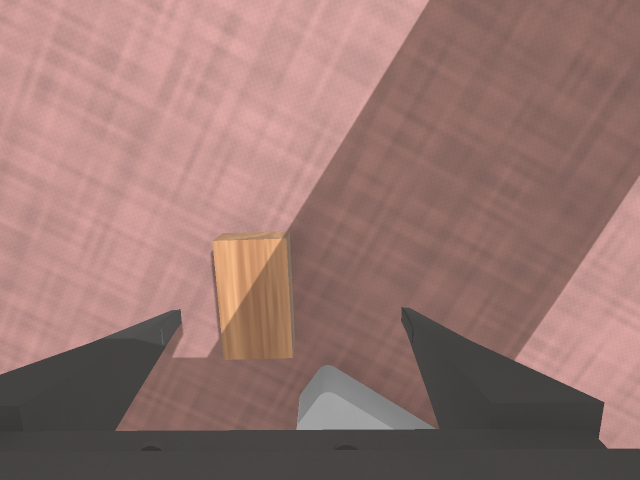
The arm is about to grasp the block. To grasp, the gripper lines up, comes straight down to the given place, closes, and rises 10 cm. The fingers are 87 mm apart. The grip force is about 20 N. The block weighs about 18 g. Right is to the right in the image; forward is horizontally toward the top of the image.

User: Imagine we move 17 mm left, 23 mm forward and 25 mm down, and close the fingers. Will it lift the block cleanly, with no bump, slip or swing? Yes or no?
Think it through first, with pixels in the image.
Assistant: Open fingertips: [158, 244] and [353, 242]
Their height above the table: 10 mm
Way in: clear.
The fingers overlap it by 7 mm from their tips.
Width at the pads: 31 mm
Once gripped, the pads press on it head-on.
Weight: about 18 g
Center of mass: [257, 294], 25 mm horizontally from the middle of where it's gripped
The pads can hold that.
Answer: Yes

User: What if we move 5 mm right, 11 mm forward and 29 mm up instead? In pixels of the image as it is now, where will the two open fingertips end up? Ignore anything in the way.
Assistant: [160, 321] and [435, 318]
